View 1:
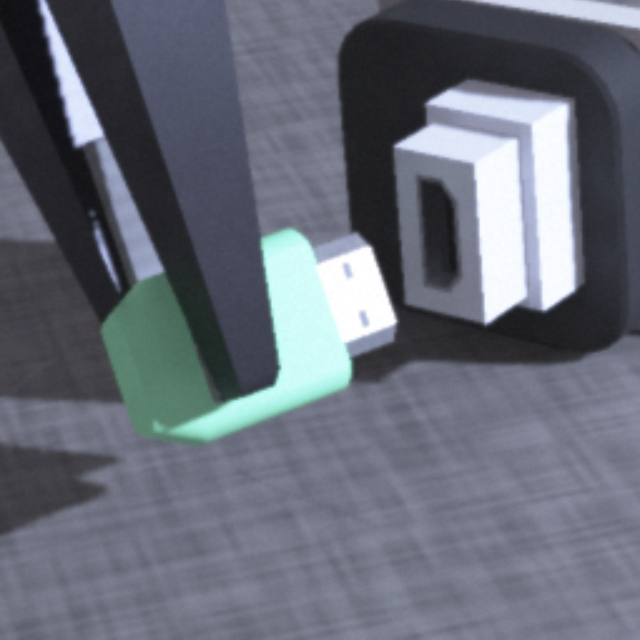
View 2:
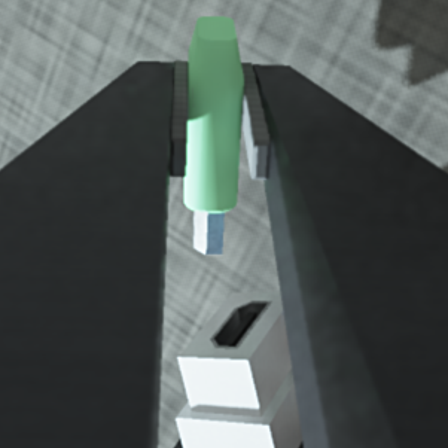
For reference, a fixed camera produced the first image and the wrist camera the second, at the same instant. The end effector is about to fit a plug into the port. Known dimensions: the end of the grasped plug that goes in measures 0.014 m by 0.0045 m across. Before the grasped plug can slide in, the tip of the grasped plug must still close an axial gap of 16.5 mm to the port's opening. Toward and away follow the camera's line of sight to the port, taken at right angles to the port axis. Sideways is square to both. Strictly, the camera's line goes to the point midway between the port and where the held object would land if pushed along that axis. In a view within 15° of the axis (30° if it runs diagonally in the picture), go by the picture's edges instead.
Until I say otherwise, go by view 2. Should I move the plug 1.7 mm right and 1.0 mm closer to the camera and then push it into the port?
Not yet. Swing the plug's rear end 14° left and 9° farther from the camera, pivoting on its tip. Roll it 26° clockwise, as seen from its rear end. Then make that move, and guide it straight in.
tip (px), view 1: (374, 286)
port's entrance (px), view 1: (439, 235)
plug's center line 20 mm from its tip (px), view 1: (239, 336)
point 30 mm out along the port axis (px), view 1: (294, 325)
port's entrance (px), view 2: (239, 323)
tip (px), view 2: (207, 234)
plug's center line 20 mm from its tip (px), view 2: (212, 122)
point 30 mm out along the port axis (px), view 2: (199, 157)
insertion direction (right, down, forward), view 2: [0.23, 0.95, 0.20]
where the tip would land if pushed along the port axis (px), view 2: (228, 323)
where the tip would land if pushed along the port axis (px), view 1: (452, 237)
